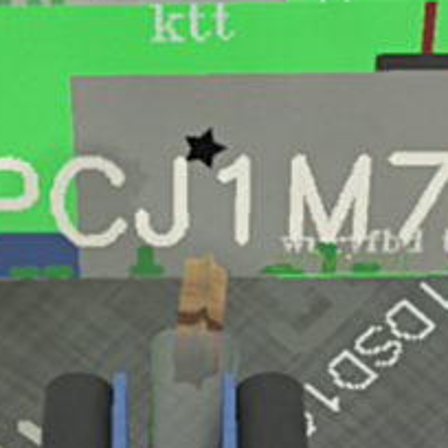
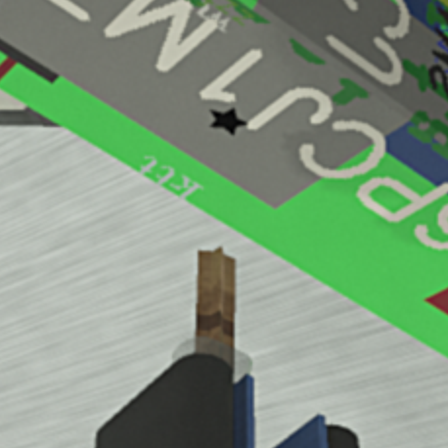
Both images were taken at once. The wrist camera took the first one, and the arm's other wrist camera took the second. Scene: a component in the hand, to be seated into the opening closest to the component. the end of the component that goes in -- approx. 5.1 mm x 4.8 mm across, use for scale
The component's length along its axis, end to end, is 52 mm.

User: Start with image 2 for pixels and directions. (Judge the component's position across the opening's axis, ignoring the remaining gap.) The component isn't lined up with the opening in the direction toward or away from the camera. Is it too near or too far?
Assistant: Too near
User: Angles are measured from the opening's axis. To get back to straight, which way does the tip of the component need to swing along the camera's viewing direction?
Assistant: Toward the camera
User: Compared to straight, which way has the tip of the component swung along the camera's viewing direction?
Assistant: Away from the camera
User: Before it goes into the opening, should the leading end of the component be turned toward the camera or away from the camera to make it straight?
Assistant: toward
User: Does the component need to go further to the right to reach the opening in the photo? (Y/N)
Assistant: N
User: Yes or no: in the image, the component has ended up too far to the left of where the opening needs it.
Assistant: No
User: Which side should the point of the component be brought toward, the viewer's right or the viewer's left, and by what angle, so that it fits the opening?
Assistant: The viewer's right, 8°
